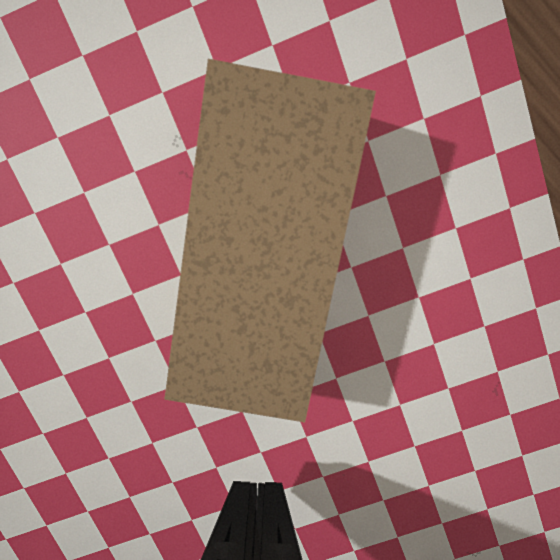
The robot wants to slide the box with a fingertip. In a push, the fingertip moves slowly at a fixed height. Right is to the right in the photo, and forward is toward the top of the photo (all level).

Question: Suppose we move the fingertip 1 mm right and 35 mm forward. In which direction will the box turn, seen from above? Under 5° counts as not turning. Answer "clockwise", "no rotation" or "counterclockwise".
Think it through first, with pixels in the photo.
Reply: The push goes from [257, 496] to [260, 370].
In the photo, it goes mostly up.
The center of mass is at [263, 251].
The push's line passes through the center of mass.
Pushing up, through the center of mass, slides it with almost no turn.
Answer: no rotation

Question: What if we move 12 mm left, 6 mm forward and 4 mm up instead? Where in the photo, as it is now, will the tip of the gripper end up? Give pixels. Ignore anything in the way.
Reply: [207, 487]

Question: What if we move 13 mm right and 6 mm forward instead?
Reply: [310, 475]

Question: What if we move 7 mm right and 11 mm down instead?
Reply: [284, 468]

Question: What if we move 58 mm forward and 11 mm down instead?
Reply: [257, 266]
